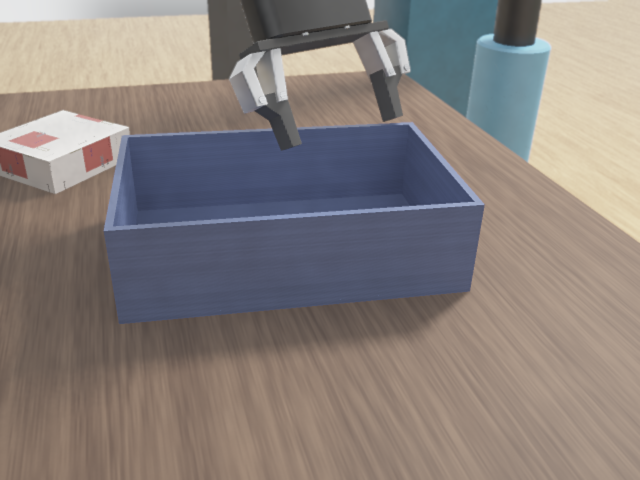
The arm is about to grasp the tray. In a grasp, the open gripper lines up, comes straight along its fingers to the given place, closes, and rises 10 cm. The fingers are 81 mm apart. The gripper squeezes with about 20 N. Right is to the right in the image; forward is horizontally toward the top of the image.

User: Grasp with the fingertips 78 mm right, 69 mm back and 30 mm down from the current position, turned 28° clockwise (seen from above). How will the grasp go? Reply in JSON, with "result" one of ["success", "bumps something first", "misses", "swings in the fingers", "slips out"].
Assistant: {"result": "success"}
